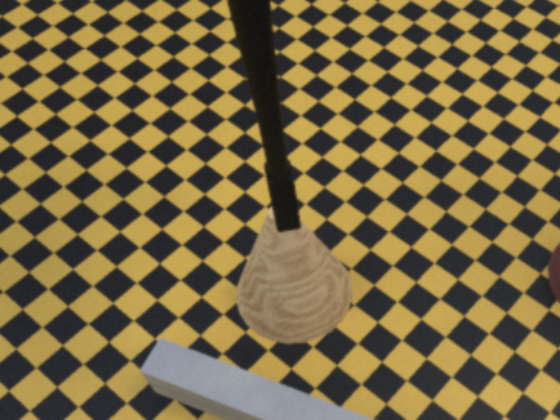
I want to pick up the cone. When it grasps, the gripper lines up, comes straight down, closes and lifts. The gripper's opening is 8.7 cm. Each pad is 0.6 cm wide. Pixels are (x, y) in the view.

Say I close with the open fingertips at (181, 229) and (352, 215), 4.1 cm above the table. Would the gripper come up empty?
Yes
